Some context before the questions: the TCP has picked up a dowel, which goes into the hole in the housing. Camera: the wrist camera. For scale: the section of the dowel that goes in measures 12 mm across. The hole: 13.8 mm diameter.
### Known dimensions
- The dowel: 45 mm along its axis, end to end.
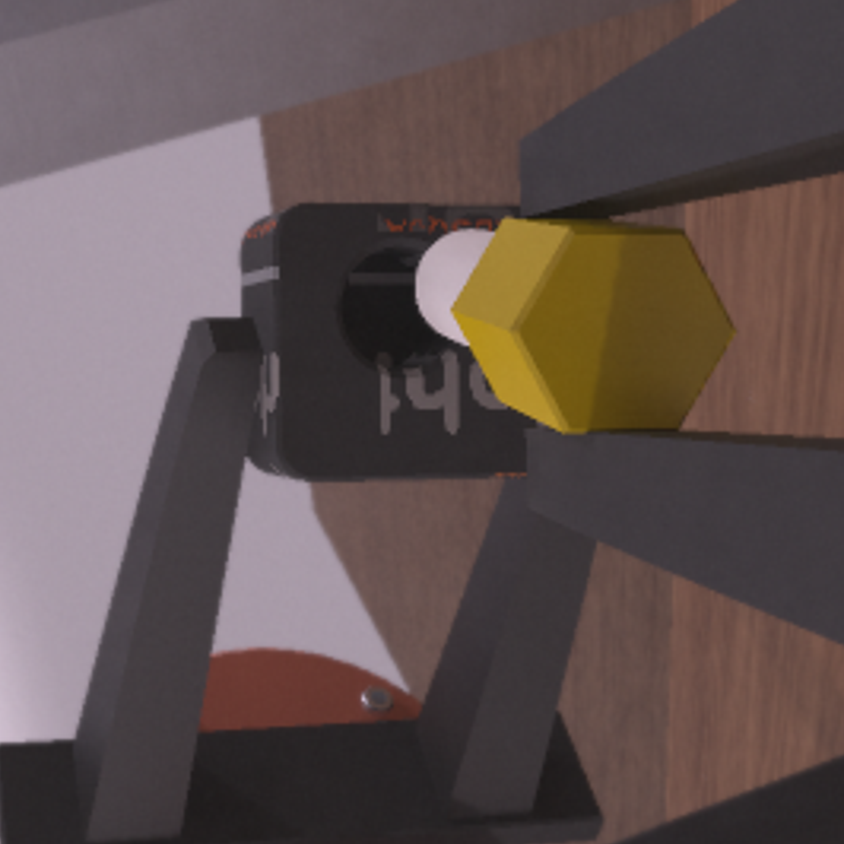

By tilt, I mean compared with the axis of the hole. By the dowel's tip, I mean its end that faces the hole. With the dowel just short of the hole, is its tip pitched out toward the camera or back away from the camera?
Back away from the camera

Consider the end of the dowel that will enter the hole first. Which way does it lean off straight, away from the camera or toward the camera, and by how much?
Away from the camera, 6°

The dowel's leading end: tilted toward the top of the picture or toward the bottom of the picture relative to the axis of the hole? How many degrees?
7 degrees up

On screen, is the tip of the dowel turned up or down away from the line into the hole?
up

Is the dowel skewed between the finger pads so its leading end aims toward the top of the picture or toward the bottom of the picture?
up

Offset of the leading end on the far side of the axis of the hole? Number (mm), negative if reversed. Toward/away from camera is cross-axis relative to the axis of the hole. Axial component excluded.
4.5

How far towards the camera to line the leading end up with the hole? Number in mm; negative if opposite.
4.5

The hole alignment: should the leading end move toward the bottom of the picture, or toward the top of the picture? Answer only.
down

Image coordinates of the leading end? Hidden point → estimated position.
(467, 284)

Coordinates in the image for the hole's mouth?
(403, 307)

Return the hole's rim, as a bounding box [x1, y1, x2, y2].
[344, 246, 461, 369]

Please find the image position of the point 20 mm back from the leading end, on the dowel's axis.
(527, 302)

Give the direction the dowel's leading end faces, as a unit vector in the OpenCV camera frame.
[-0.14, -0.06, 0.99]

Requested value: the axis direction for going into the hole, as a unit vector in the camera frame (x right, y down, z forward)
[-0.22, 0.08, 0.97]

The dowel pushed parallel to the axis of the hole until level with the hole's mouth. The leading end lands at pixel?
(439, 289)
